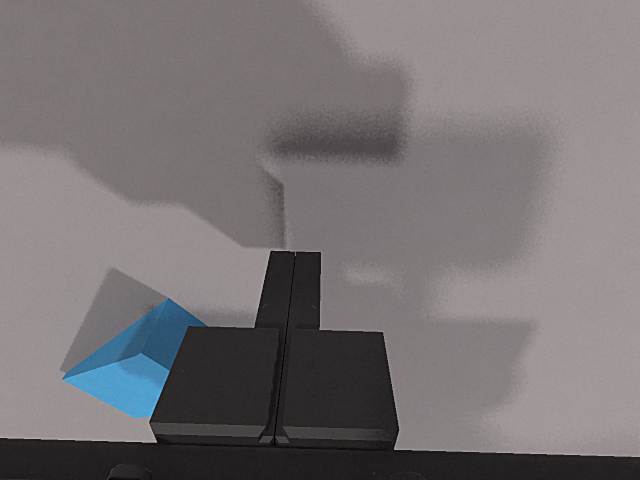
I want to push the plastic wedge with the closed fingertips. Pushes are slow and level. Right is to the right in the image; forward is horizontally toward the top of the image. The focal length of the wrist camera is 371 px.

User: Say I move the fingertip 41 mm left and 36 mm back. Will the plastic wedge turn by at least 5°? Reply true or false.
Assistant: false

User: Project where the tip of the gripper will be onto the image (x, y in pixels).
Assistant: (167, 372)

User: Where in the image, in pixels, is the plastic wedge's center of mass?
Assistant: (156, 371)

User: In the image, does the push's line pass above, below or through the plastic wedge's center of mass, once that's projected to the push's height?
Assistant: Through it

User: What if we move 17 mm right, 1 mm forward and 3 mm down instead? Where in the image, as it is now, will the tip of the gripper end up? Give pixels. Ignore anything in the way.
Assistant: (365, 273)
